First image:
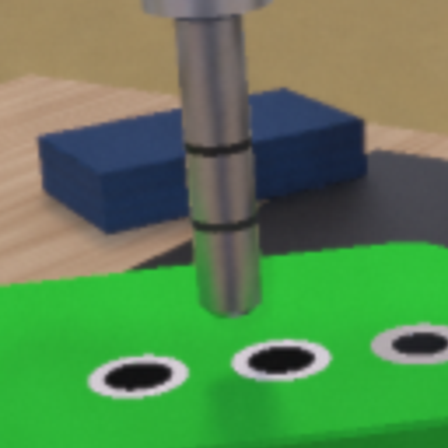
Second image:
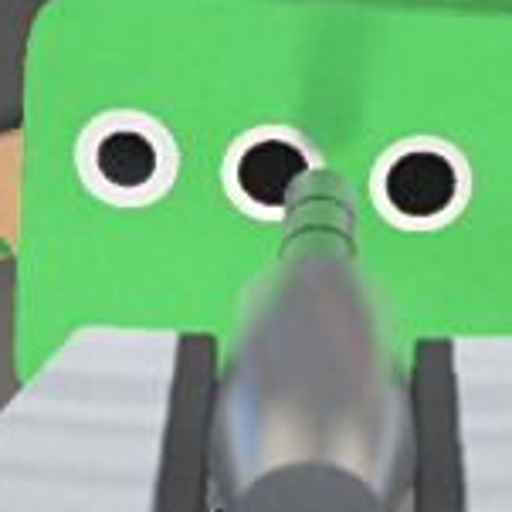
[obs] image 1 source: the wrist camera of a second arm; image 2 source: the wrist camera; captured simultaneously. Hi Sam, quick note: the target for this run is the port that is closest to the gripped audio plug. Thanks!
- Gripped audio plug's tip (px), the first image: (231, 309)
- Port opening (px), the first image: (281, 360)
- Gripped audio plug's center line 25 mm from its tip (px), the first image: (211, 58)
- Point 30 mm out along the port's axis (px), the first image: (260, 63)
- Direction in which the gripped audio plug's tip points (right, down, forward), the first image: [0.06, 0.93, 0.35]
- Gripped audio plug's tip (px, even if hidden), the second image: (319, 197)
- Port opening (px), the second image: (273, 173)
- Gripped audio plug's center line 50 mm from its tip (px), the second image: (311, 474)
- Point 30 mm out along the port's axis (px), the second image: (255, 292)
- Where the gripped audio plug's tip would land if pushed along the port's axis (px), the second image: (320, 177)
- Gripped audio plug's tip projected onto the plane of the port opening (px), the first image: (236, 365)
